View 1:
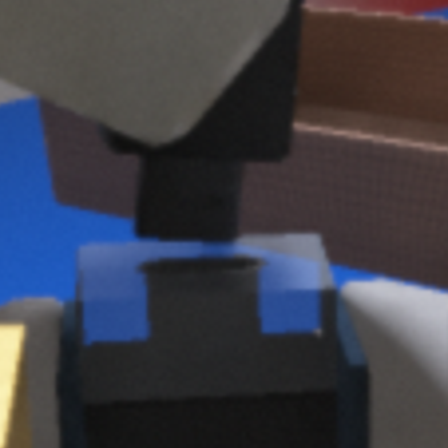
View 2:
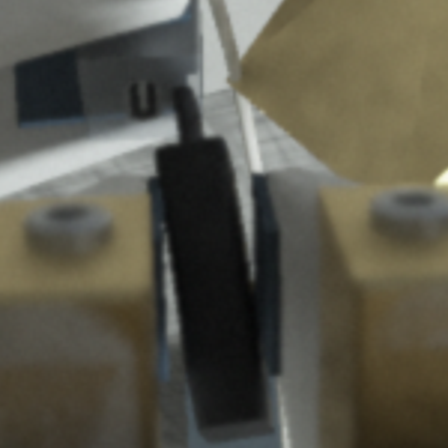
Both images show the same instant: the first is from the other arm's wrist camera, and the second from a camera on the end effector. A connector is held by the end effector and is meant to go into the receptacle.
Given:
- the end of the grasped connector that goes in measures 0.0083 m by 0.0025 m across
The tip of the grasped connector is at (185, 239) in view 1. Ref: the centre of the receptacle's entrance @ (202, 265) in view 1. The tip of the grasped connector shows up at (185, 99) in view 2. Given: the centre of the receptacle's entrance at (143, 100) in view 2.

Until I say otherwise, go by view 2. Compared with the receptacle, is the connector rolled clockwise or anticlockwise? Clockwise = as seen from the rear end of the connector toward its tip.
Anticlockwise

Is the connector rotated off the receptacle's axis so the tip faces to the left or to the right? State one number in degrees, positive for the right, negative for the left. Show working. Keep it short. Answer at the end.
Tip at (185, 99)
30 mm back along its center line: (227, 369)
If it were straight, that would be at (198, 363)
The difference has a component of 29.6 px to the right
At about 9.83 px/mm, that's 29.6 / 9.83 = 3.0 mm
Its rear end leans asin(3.0 / 30) = 6° that way, so its tip points to the left
Answer: -6

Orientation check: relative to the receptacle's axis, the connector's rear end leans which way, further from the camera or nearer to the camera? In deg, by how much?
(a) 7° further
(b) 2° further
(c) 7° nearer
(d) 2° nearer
a

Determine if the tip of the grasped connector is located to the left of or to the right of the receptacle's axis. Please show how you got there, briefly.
Tip at (185, 99), receptacle at (143, 100)
Gap along the axis ≈ 0.7 mm
Pushed straight in, it lands at (185, 94)
Its miss has a component of 42.4 px to the right
Scale that way ≈ 9.16 px/mm
Offset = 42.4 / 9.16 = 4.6 mm
Answer: Right

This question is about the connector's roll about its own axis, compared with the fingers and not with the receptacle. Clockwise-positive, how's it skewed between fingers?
-7°

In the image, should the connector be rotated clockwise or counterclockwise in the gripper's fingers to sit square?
clockwise

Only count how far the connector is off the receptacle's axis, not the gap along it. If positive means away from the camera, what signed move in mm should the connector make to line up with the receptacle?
+1.1 mm
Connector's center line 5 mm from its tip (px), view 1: (190, 176)
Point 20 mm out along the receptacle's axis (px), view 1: (190, 5)
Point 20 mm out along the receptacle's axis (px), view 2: (149, 270)
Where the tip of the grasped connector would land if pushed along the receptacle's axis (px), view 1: (185, 247)
